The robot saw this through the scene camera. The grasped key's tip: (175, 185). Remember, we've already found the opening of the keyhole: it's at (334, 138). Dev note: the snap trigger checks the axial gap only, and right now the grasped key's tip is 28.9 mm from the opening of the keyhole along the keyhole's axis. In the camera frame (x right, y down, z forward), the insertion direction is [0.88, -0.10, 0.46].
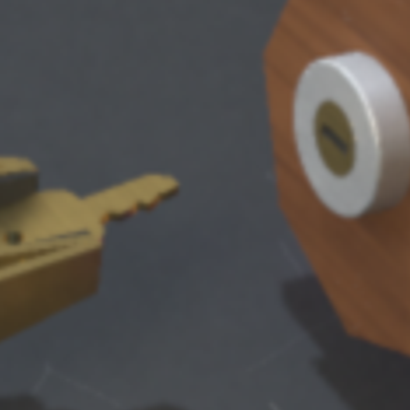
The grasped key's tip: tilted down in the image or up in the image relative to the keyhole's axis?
Up
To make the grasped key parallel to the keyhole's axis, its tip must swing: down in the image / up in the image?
Down
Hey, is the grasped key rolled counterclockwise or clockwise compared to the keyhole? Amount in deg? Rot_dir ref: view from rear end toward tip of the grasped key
Can't tell exactly from this view: somewhere between 5° clockwise and 30° counterclockwise. A closer look or another angle would help.
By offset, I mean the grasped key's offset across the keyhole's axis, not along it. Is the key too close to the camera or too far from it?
Too far
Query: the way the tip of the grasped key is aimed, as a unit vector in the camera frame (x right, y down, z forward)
[0.88, -0.24, 0.41]
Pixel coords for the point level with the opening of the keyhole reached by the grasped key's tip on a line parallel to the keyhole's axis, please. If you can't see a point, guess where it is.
(308, 156)
